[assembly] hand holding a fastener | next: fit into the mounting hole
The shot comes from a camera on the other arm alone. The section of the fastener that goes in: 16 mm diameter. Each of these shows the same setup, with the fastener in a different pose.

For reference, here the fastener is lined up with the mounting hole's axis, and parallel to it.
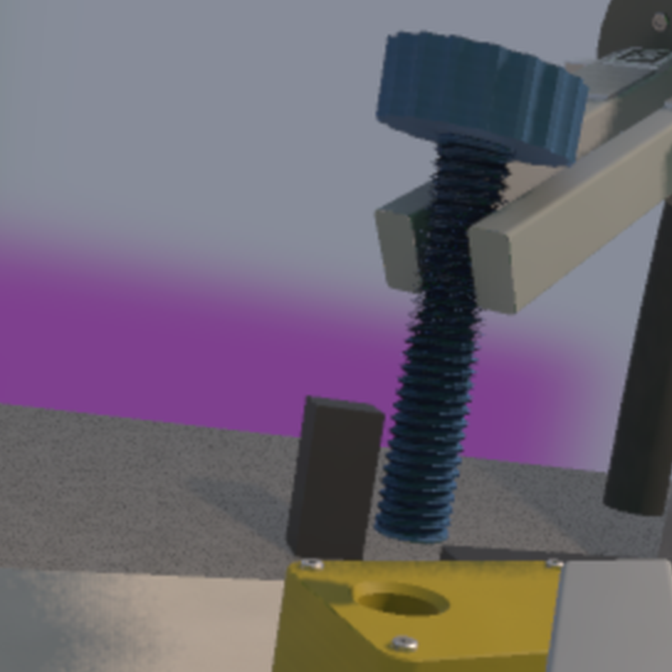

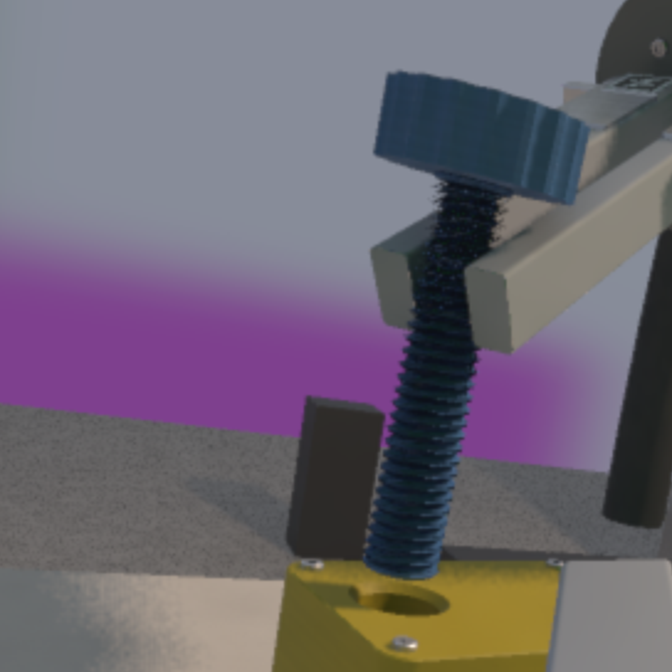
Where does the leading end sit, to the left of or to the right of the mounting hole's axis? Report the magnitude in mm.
1 mm left

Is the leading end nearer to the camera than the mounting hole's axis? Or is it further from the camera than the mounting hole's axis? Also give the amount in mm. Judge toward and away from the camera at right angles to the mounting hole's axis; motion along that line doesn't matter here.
2 mm nearer
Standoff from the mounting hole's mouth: 7 mm

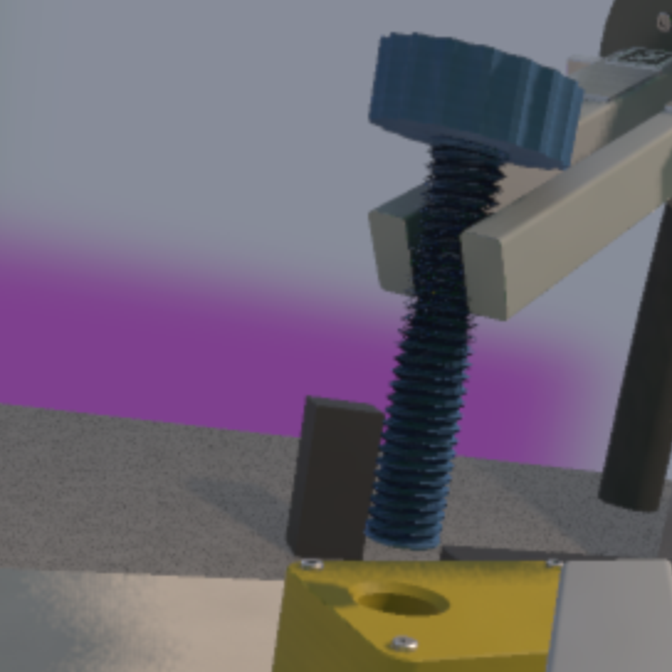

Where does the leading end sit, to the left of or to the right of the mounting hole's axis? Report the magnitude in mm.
2 mm left

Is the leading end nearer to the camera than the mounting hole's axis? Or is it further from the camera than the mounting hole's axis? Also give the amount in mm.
2 mm nearer
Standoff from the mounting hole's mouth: 13 mm

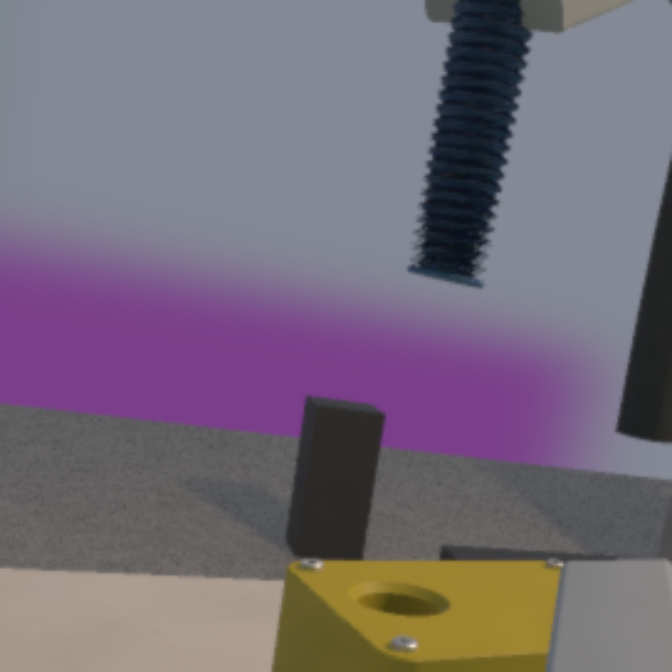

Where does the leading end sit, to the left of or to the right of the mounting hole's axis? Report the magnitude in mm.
2 mm left

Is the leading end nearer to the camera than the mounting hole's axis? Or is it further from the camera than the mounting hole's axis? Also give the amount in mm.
1 mm further
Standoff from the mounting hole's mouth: 66 mm

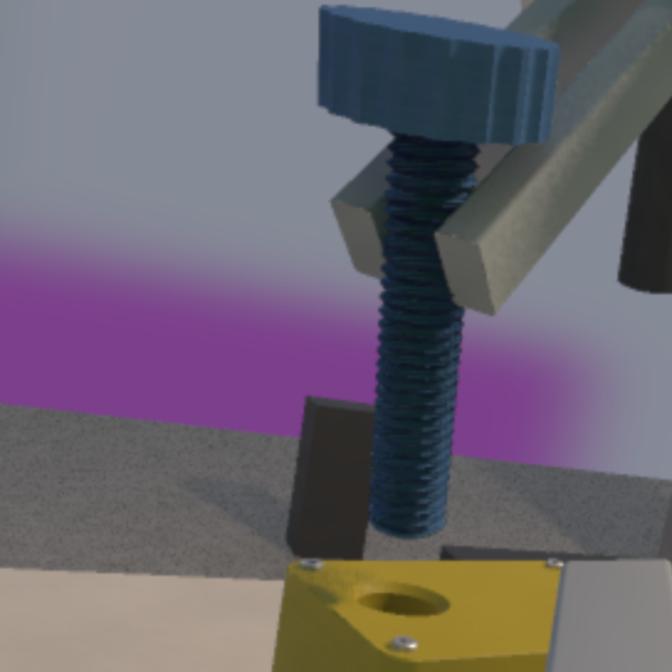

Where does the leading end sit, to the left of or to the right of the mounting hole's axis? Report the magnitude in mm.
1 mm left

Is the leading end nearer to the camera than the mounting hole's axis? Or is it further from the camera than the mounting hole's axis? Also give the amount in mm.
1 mm nearer
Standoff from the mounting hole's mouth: 17 mm

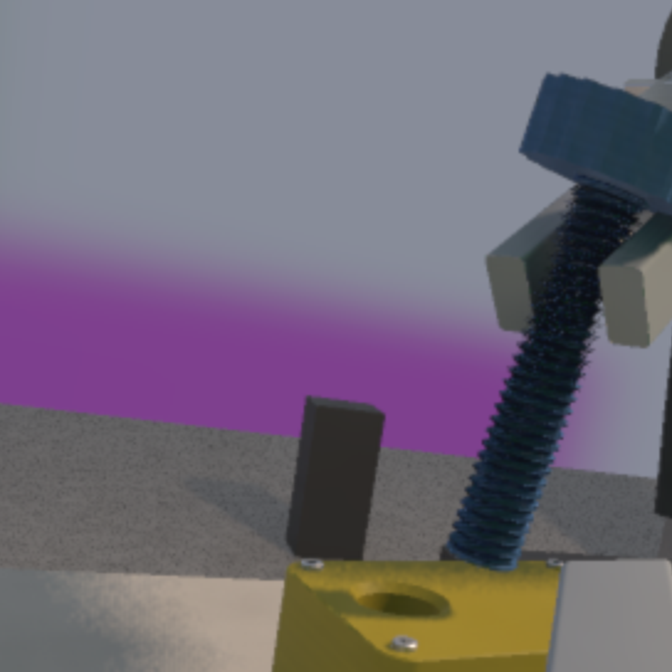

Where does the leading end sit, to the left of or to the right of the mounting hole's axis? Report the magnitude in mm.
15 mm right
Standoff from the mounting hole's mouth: 12 mm

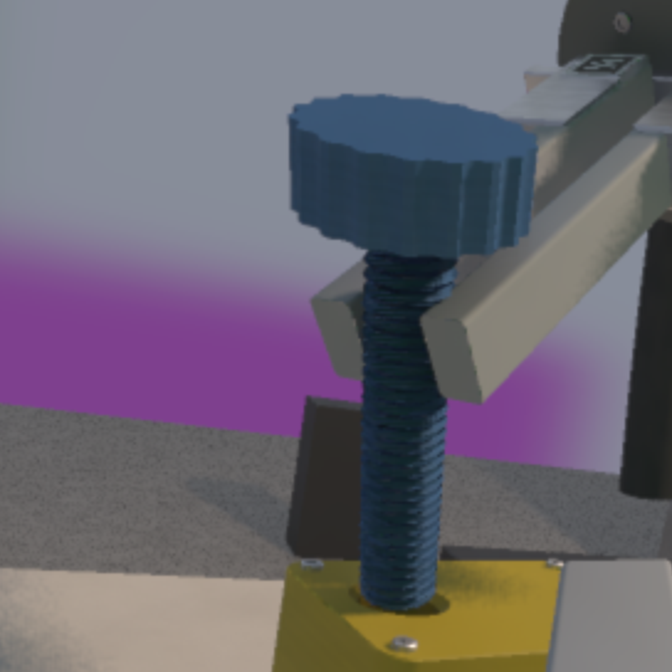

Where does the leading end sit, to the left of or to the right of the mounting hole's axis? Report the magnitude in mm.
1 mm left

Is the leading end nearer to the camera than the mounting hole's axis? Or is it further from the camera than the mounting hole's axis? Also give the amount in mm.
2 mm nearer
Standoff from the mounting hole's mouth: 3 mm

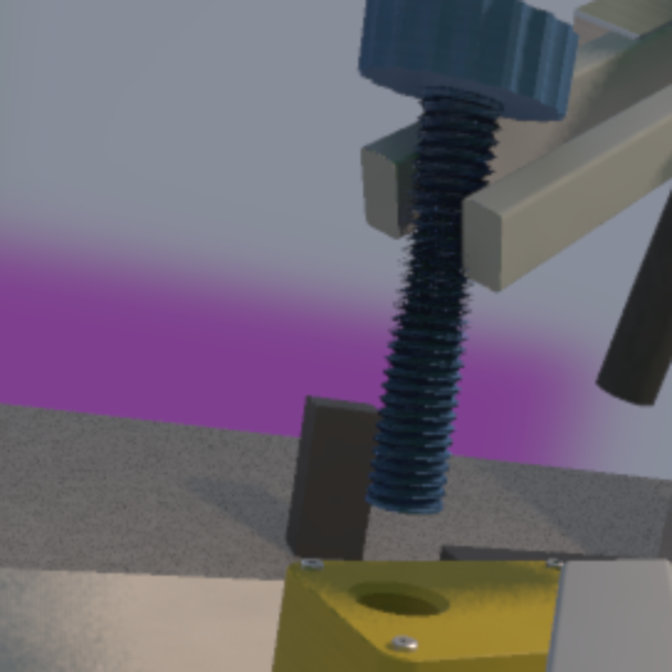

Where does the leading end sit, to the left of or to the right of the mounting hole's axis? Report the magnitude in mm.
2 mm left

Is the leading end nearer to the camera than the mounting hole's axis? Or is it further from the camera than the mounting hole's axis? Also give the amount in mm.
5 mm nearer
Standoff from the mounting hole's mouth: 21 mm
